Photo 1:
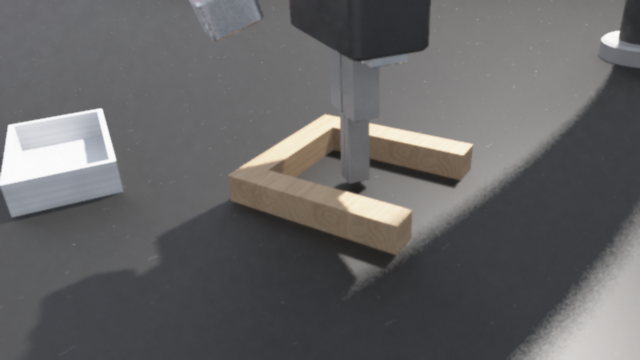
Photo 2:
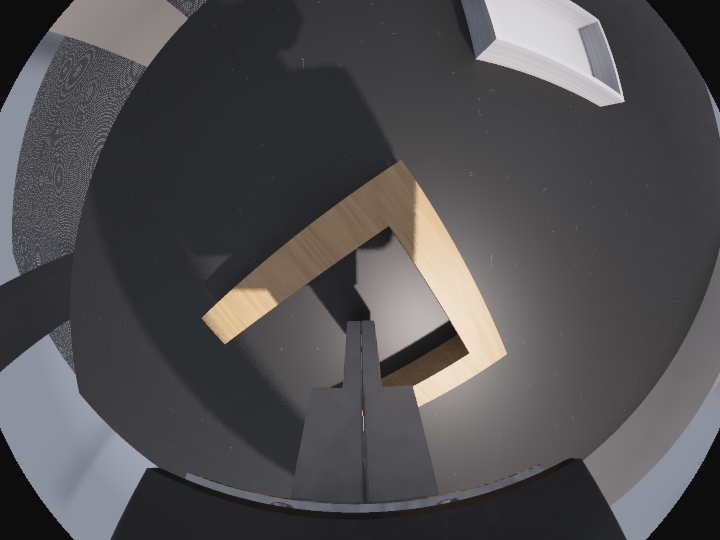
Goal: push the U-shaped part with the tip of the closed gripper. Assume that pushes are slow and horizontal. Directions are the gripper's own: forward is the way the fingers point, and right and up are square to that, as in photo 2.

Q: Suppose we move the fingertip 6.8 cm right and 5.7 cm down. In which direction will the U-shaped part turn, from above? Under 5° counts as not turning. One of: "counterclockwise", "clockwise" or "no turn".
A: counterclockwise

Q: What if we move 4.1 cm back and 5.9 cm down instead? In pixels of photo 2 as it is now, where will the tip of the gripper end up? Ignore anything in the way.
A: (364, 452)

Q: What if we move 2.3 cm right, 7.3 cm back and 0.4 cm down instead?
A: (431, 448)

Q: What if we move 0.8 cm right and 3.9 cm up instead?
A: (376, 266)

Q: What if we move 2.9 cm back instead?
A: (360, 366)
